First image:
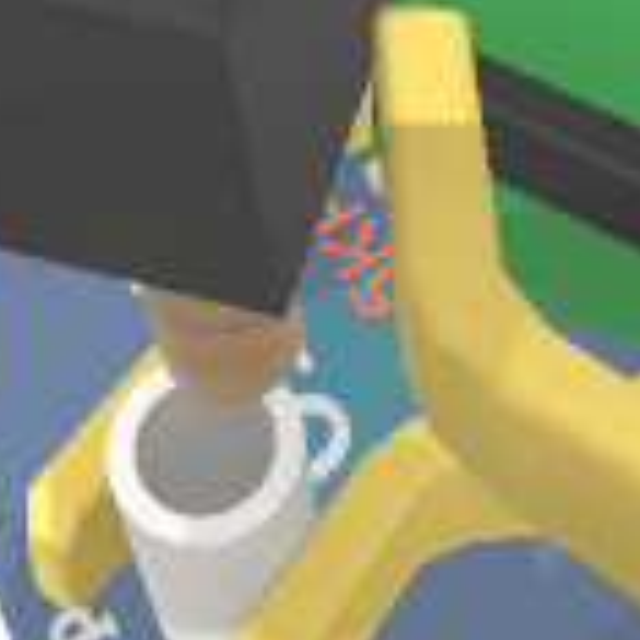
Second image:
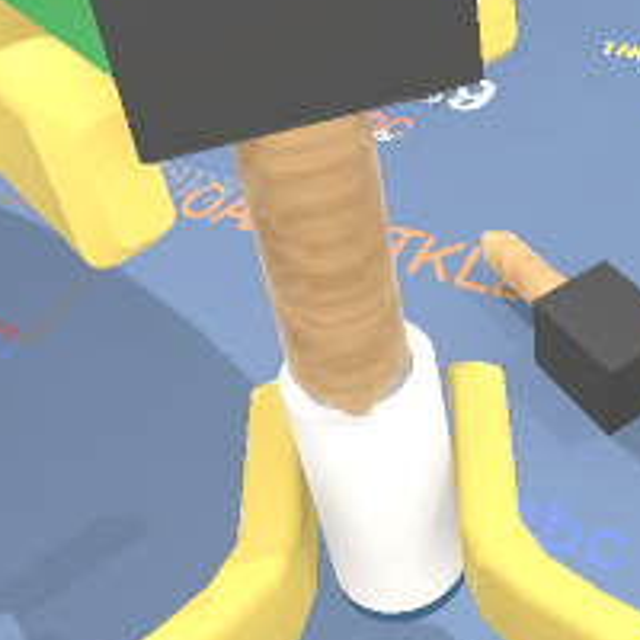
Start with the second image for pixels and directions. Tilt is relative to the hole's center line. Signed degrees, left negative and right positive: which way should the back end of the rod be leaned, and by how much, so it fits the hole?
-2°
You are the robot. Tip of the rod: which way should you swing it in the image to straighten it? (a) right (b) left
a
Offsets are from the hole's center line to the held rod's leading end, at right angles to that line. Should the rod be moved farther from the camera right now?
Yes
